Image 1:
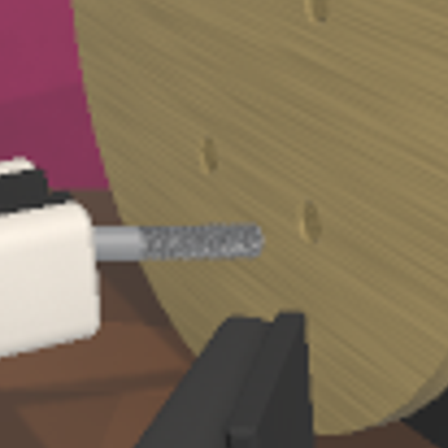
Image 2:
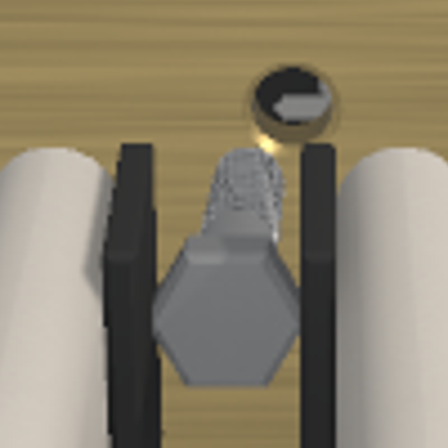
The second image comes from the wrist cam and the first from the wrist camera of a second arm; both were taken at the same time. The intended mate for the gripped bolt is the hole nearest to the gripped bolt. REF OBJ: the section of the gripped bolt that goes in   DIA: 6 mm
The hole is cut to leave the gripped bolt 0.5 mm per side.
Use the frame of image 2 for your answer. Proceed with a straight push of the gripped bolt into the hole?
No. Tilt the gripped bolt's tail end 7.3° farther from the camera, pivoting on its tip. Shift the gripped bolt 3 mm right and 4 mm closer to the camera. Then guide it straight in.

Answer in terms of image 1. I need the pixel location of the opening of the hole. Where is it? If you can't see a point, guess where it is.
x=308, y=222

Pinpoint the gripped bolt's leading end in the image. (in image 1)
x=255, y=240

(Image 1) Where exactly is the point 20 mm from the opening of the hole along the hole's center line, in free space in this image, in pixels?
x=206, y=238

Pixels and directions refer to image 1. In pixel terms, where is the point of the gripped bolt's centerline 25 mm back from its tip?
x=125, y=243

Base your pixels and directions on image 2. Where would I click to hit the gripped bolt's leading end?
x=248, y=181

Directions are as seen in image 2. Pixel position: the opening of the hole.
x=292, y=109

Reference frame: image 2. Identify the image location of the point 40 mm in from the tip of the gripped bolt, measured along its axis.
x=228, y=305

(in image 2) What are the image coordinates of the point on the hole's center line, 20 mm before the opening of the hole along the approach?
x=289, y=188

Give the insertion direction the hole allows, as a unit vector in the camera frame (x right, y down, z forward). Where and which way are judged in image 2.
[0.00, -0.40, 0.92]

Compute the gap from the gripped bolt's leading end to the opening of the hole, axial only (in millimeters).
9 mm

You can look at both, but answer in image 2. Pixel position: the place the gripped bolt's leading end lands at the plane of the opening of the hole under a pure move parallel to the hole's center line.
x=251, y=147

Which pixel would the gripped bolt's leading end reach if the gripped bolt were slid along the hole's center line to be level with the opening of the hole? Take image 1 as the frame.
x=298, y=234

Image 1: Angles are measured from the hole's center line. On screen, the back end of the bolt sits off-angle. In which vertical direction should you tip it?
Down

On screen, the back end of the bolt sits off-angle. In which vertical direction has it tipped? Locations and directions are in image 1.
Up
